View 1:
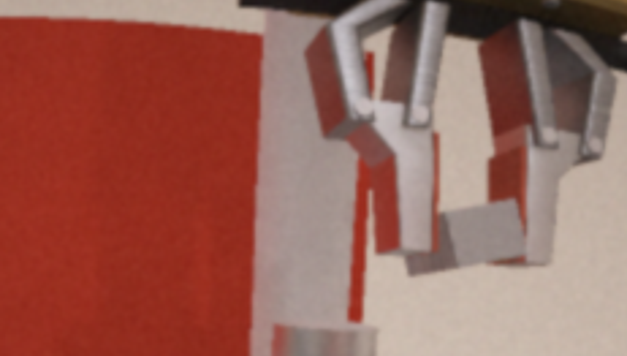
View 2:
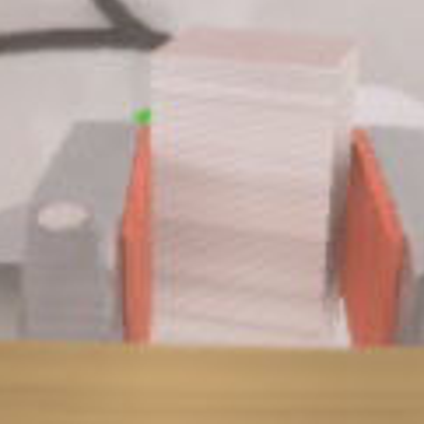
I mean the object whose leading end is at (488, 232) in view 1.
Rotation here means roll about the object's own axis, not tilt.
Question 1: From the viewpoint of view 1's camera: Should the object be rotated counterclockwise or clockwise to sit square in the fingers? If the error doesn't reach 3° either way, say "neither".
clockwise

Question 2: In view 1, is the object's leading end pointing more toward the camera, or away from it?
toward
